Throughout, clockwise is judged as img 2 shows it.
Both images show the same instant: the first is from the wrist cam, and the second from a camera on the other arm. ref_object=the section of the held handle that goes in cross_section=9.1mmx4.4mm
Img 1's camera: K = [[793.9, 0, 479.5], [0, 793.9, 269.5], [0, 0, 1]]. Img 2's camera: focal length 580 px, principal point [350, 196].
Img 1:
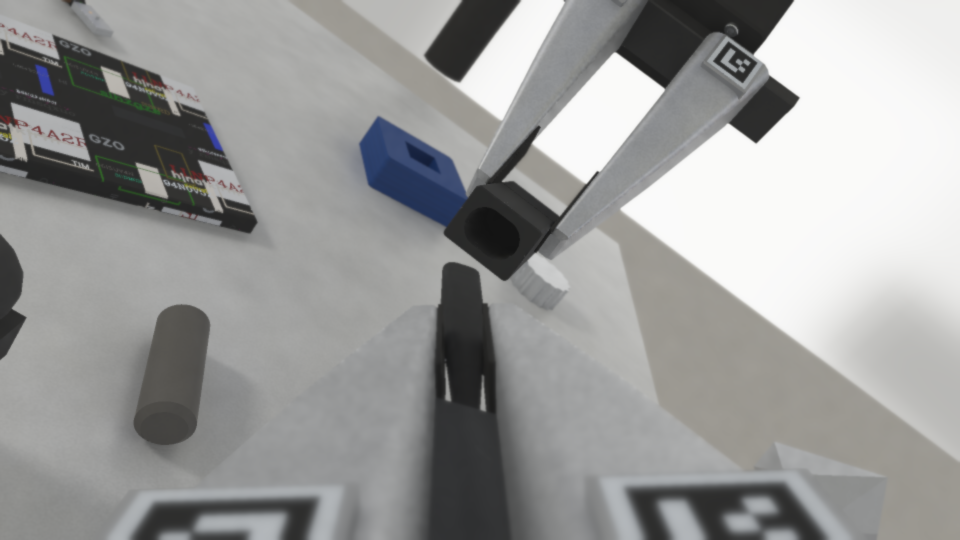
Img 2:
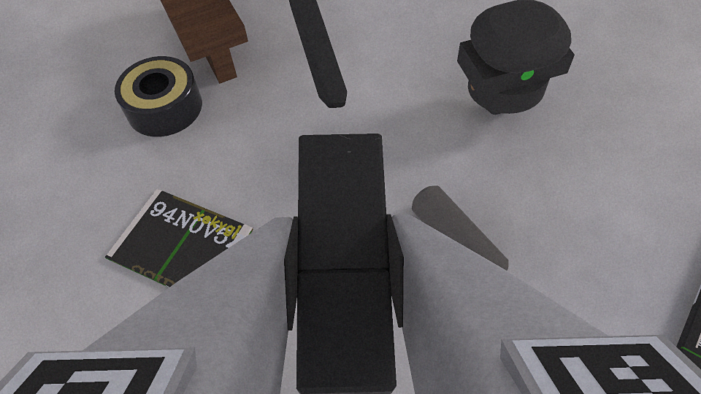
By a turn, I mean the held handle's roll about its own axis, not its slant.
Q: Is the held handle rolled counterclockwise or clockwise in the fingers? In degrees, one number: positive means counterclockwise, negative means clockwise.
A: 19
